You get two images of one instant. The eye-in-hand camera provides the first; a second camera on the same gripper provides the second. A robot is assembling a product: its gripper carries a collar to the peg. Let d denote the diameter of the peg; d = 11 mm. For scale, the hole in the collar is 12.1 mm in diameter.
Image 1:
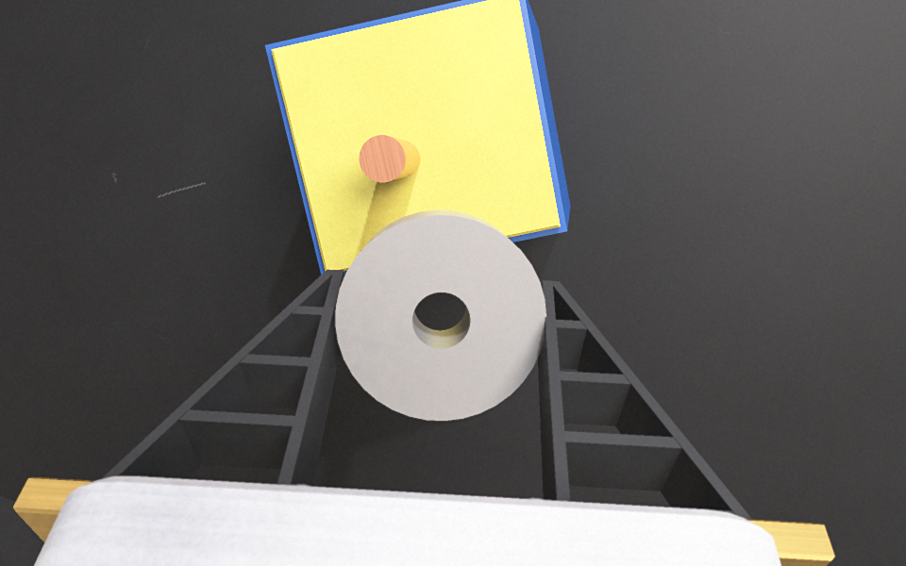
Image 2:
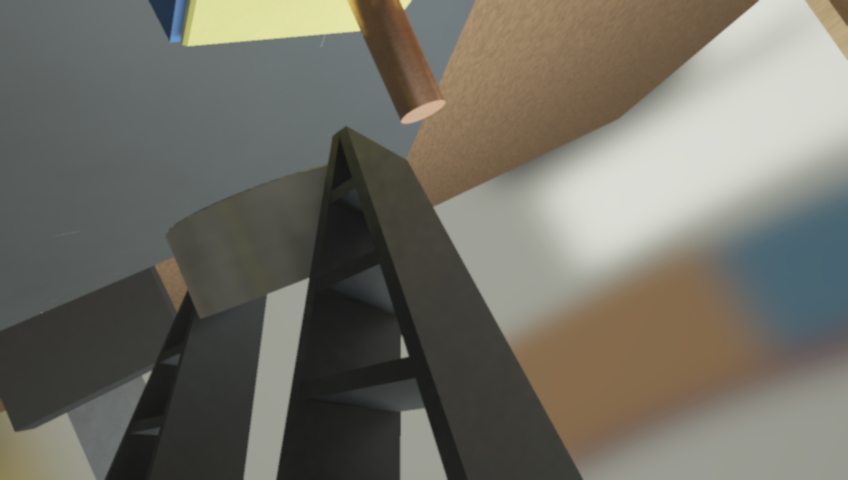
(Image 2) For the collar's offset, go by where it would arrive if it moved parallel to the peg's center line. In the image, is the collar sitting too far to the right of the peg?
No

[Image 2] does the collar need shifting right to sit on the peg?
yes

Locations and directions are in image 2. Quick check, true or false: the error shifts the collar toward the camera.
True

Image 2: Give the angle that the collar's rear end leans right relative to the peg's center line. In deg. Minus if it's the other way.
-3

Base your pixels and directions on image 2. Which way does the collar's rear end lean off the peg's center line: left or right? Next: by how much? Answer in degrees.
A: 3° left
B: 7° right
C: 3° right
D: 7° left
A

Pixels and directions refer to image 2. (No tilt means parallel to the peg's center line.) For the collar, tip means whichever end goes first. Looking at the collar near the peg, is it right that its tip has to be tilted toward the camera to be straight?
No

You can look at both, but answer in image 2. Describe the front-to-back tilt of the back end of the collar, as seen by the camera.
Leaning away from the camera
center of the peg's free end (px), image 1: [382, 158]
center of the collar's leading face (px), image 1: [439, 305]
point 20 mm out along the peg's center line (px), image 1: [369, 158]
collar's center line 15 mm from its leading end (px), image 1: [441, 319]
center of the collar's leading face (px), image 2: [286, 197]
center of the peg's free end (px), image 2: [423, 112]
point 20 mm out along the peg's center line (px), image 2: [459, 192]
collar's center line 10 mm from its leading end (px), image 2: [305, 244]
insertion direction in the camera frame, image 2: [-0.41, -0.91, -0.01]
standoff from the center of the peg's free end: 8.1 mm
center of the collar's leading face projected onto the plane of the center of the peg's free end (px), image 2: [269, 159]
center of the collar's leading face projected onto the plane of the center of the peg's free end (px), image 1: [441, 298]
